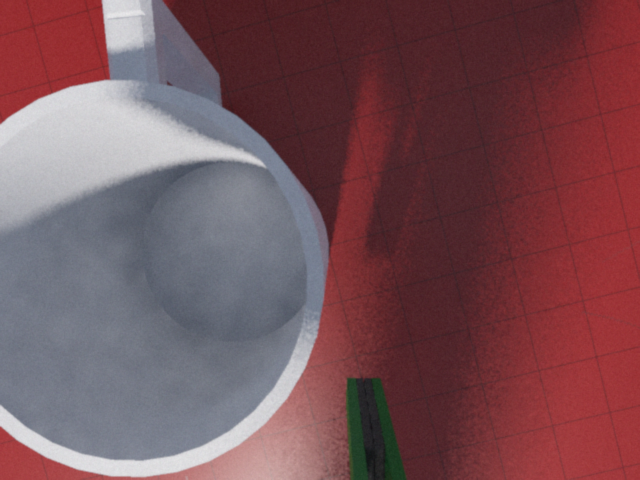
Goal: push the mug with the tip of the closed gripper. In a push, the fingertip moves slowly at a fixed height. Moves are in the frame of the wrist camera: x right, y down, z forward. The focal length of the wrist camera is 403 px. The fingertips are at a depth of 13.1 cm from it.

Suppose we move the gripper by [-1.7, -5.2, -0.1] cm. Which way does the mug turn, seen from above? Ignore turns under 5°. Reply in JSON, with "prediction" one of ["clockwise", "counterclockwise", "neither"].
{"prediction": "counterclockwise"}
